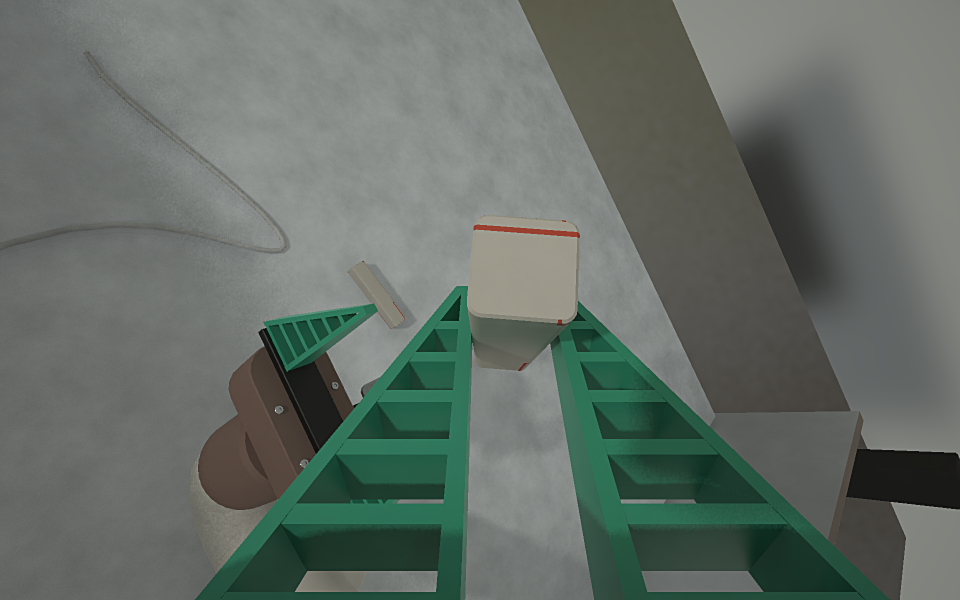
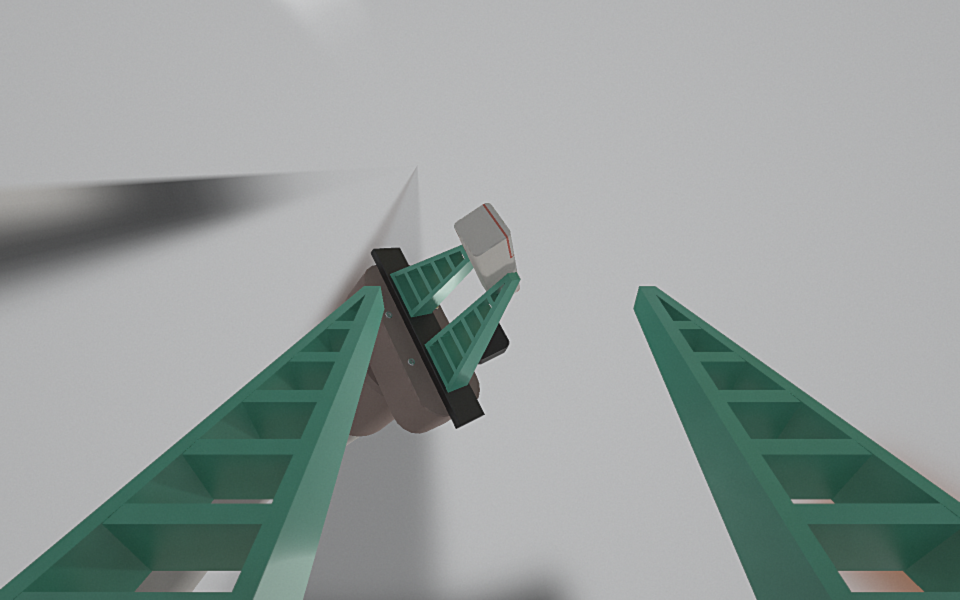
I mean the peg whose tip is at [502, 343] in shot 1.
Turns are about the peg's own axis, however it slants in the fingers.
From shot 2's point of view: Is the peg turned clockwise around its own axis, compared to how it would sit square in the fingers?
No
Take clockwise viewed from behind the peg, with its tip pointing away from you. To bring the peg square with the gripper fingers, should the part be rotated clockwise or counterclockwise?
Counterclockwise
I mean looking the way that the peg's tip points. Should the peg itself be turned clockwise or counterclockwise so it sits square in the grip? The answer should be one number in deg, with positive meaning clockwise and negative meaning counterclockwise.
-5
